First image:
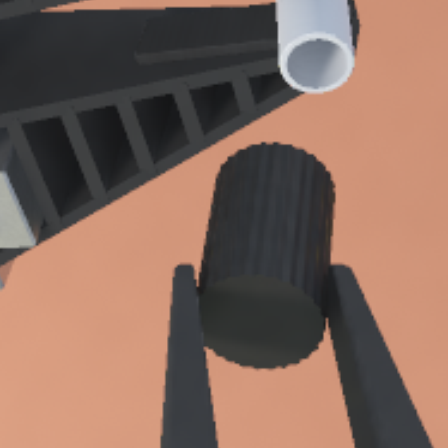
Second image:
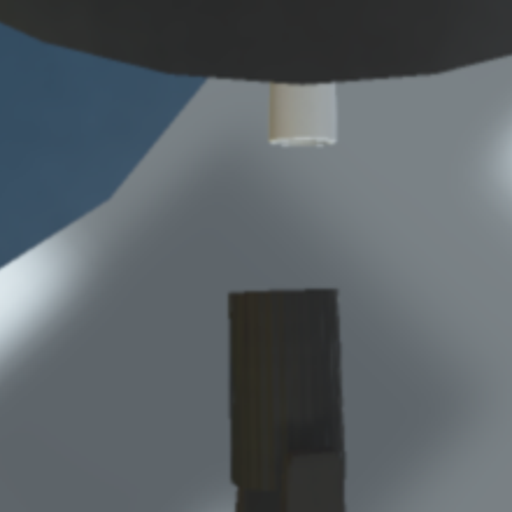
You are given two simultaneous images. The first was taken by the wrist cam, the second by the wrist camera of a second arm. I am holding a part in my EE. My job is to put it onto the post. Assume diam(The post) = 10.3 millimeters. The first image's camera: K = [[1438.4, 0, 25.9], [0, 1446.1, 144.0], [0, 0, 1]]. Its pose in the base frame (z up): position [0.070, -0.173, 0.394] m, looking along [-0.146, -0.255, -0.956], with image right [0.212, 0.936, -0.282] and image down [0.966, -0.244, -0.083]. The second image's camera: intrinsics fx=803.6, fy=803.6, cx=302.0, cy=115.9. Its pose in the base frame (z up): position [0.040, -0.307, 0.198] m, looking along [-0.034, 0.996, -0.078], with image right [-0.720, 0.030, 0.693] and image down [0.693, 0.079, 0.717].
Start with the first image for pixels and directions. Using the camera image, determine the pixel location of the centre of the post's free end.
[317, 64]
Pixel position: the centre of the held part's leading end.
[274, 189]
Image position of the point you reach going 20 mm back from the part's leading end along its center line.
[261, 296]
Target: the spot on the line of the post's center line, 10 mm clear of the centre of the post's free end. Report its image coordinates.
[320, 107]
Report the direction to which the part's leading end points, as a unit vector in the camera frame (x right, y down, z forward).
[0.21, -0.61, 0.76]
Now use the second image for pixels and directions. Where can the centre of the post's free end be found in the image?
[302, 142]
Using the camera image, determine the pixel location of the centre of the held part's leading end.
[283, 291]
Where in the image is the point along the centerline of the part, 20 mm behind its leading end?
[287, 441]
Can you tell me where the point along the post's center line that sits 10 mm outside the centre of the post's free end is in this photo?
[302, 207]
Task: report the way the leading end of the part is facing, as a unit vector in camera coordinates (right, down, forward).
[-0.03, -0.97, 0.23]
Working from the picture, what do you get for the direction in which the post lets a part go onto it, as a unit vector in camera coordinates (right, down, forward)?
[0.00, -0.99, 0.13]
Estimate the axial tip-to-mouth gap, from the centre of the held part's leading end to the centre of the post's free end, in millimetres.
22 mm
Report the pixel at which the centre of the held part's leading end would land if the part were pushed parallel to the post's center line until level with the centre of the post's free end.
[283, 137]
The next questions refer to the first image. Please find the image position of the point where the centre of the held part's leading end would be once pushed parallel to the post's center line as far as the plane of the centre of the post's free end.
[270, 89]
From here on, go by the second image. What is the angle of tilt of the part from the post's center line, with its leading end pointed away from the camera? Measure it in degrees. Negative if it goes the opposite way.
+6
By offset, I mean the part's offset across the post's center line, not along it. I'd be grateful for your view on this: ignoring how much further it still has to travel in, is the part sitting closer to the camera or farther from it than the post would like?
closer
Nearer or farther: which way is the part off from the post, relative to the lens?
Nearer
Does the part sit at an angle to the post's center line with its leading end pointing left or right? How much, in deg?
left, 2°
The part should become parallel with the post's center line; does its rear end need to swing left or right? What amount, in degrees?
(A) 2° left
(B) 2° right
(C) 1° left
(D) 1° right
A
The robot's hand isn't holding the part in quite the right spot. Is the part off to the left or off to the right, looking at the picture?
It's off to the left.
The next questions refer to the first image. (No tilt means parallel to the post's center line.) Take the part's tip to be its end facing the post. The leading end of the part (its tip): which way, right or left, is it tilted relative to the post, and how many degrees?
Right, 6°
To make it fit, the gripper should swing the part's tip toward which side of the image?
Left
